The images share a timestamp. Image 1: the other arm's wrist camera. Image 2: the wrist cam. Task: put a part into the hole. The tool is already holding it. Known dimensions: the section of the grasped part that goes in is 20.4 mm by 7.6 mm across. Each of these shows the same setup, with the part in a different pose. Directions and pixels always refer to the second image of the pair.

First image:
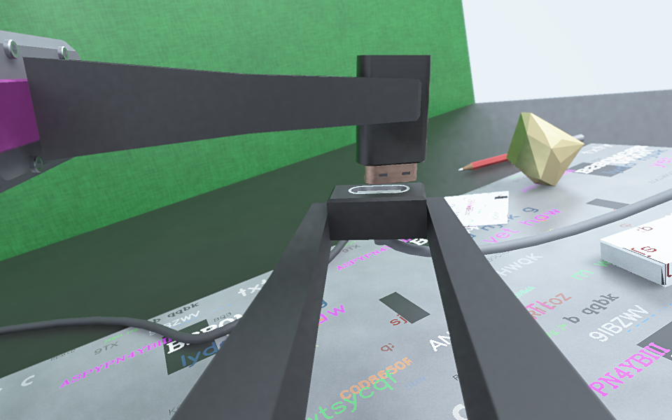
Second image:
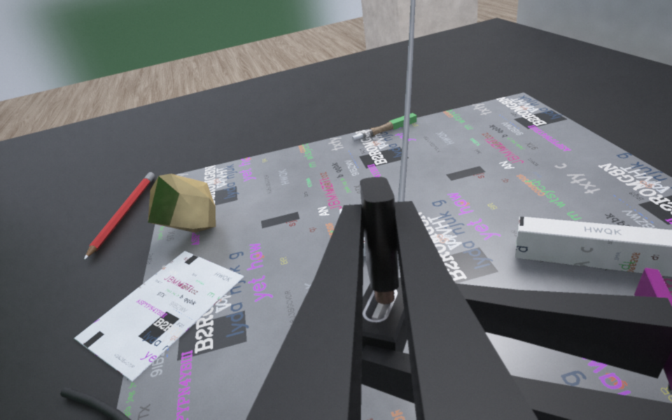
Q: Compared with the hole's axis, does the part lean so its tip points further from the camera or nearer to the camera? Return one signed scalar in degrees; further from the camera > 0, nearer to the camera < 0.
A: -4

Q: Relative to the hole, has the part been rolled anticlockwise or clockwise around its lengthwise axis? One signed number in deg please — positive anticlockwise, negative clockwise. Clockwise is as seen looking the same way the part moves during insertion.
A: 24
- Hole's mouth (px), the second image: (380, 302)
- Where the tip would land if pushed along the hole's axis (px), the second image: (383, 296)

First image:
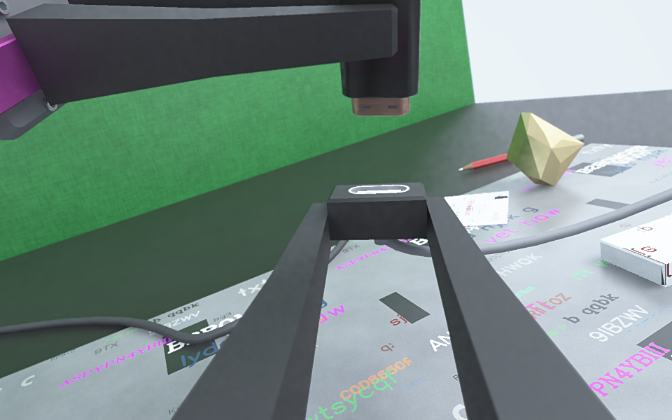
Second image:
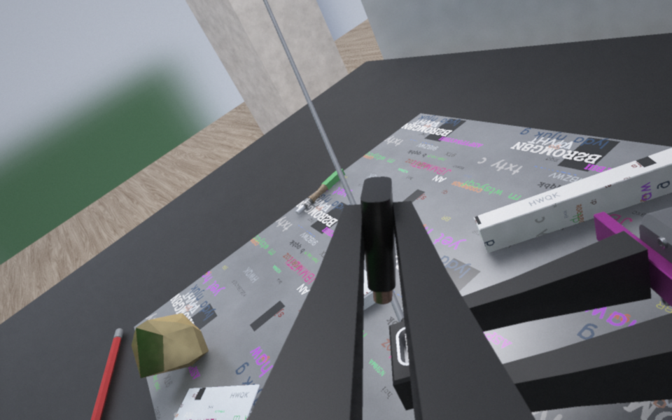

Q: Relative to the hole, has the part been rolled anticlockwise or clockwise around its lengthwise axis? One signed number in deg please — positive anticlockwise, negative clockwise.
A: -4
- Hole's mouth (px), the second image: (408, 344)
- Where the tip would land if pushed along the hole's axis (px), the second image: (407, 341)

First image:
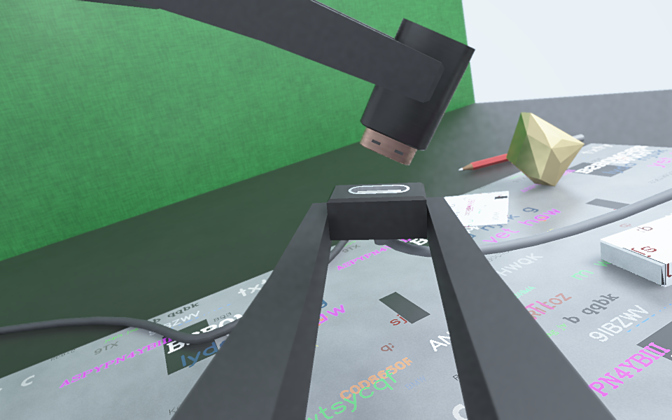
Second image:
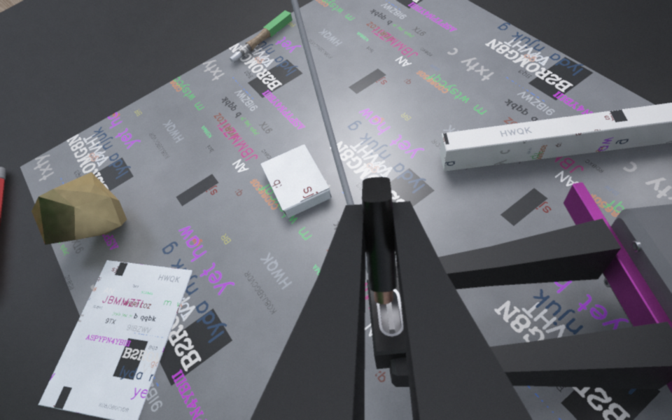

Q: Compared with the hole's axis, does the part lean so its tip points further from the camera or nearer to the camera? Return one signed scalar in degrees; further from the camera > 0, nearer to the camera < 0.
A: -26

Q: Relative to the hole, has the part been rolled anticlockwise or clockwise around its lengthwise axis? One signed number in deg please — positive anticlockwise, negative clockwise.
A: -3
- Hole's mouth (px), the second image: (389, 310)
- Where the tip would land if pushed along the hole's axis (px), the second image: (385, 305)

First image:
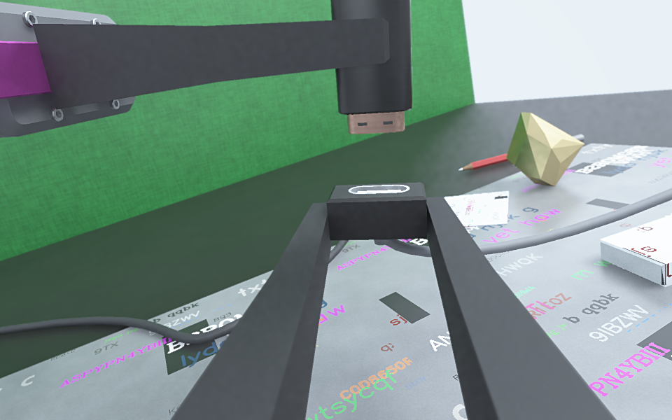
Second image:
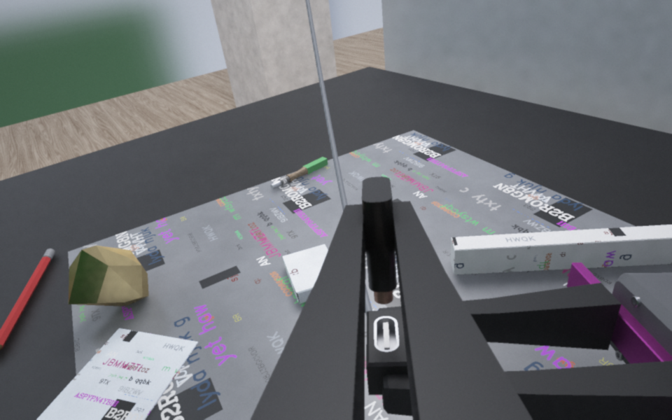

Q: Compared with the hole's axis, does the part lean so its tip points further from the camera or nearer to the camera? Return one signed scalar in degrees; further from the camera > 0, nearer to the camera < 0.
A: 0

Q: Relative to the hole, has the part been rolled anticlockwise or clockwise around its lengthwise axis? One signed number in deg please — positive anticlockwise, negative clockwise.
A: 0
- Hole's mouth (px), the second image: (386, 333)
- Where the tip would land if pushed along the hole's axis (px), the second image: (386, 333)
